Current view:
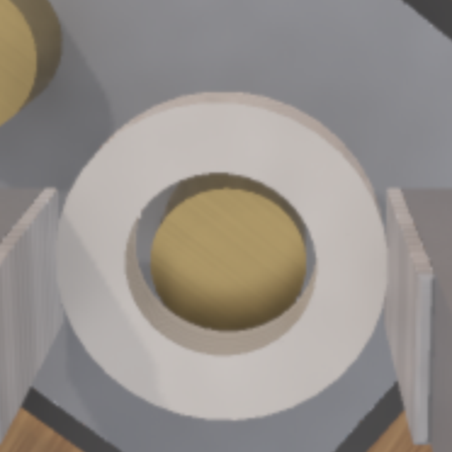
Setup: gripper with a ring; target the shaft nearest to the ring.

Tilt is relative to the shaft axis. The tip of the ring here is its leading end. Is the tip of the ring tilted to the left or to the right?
The tip is tilted to the right.

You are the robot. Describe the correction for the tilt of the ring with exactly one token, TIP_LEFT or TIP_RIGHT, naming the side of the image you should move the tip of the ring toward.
TIP_LEFT

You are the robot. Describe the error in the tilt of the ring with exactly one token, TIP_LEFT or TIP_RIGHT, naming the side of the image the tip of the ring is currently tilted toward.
TIP_RIGHT

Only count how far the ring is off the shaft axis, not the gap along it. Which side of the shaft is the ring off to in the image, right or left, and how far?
Left, 0.7 mm

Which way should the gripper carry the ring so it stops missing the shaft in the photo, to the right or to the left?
It should carry it to the right.

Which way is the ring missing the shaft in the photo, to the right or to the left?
It's missing it to the left.

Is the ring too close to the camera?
Yes.

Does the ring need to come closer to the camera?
No.
